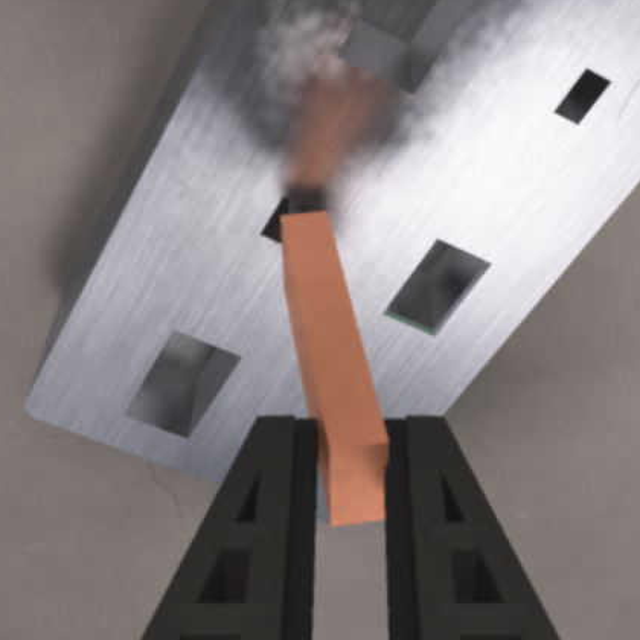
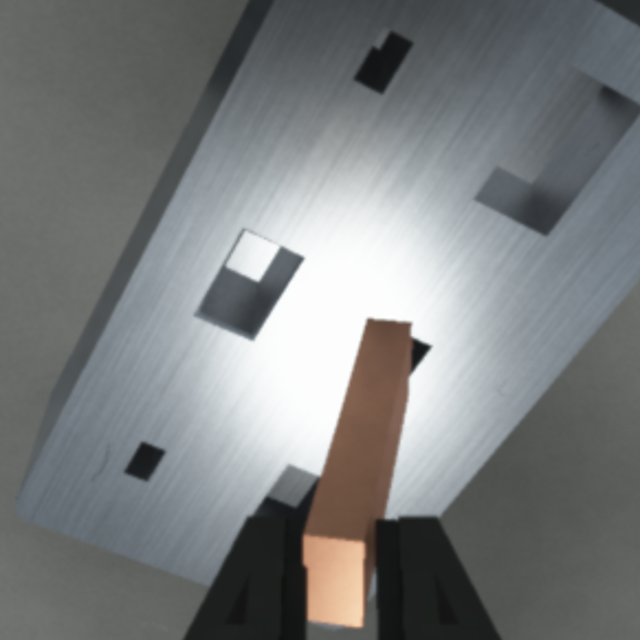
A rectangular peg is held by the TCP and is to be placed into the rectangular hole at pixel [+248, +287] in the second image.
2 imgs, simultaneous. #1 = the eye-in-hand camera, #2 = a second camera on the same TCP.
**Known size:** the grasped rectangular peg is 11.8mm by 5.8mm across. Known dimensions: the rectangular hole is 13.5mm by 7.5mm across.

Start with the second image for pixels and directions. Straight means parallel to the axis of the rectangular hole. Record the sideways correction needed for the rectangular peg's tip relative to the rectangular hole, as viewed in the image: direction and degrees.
Left, 9.9°
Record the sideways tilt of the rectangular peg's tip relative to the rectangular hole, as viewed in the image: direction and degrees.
Right, 9.9°
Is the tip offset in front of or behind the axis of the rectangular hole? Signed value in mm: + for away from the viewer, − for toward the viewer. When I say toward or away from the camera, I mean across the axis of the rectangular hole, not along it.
8.0
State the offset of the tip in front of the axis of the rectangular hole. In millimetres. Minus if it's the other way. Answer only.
-8.0
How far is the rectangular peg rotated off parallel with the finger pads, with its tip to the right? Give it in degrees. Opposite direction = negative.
9.8
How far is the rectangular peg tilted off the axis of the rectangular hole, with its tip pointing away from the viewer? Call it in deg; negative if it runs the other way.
1.3
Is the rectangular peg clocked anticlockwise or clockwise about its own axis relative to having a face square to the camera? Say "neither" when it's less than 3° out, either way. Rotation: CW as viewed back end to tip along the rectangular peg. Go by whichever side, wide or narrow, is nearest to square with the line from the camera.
anticlockwise
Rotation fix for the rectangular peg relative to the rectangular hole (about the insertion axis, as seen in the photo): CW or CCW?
CW
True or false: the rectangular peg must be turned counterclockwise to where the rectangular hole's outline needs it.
False
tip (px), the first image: (304, 250)
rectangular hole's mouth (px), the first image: (436, 289)
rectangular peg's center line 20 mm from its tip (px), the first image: (329, 357)
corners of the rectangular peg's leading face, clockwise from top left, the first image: (280, 215), (327, 210), (328, 284), (283, 288)
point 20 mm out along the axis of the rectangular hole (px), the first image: (446, 392)
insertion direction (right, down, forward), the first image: [0.00, -0.61, 0.79]
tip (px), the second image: (388, 358)
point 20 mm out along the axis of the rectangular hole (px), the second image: (236, 387)
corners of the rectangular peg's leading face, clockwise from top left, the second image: (366, 316), (413, 321), (409, 398), (364, 393)
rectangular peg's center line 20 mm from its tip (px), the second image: (363, 459)
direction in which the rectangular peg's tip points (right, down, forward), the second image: [0.17, -0.58, 0.80]
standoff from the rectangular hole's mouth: 3.1 mm
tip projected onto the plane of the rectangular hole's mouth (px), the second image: (387, 343)
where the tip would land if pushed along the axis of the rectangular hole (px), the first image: (305, 236)
